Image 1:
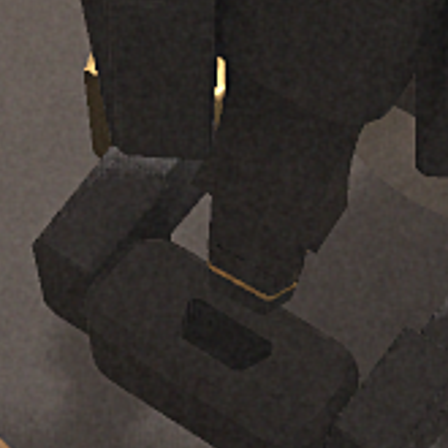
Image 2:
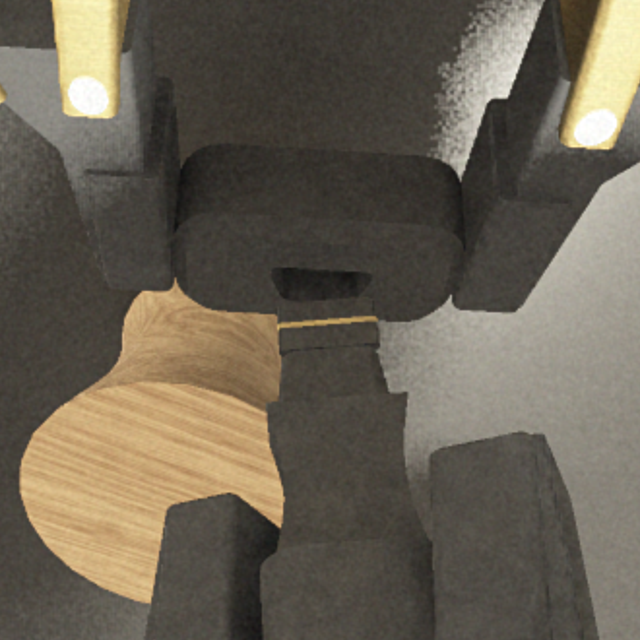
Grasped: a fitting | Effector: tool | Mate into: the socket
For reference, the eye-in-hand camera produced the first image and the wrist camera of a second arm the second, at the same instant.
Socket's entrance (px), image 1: (222, 337)
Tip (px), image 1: (241, 288)
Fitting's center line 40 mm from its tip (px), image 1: (305, 77)
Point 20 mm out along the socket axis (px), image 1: (225, 261)
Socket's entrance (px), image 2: (319, 286)
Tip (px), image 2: (324, 314)
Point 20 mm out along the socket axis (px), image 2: (316, 393)
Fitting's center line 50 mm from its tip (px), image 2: (356, 618)
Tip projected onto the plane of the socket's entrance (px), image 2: (325, 267)
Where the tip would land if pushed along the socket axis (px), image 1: (239, 320)
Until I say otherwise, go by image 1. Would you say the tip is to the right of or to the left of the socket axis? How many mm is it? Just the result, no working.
Right, 2.6 mm
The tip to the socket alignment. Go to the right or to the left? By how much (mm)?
Left, 2.6 mm
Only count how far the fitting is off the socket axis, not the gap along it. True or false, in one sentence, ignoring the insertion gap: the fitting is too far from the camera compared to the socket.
True, it is too far from the camera.
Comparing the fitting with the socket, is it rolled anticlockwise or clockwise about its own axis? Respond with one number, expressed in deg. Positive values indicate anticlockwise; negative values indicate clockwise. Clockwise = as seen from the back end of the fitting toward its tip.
6
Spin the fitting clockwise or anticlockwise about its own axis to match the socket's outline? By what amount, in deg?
Clockwise, 6°
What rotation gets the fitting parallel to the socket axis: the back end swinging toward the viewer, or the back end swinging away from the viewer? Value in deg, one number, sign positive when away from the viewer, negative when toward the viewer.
-4
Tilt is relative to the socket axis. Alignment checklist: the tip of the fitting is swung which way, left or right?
left
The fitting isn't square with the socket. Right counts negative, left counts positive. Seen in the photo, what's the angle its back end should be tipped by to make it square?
8°
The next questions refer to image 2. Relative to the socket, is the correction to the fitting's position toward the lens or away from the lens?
Away from the lens
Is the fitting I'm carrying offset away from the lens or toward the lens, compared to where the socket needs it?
It's offset toward the lens.
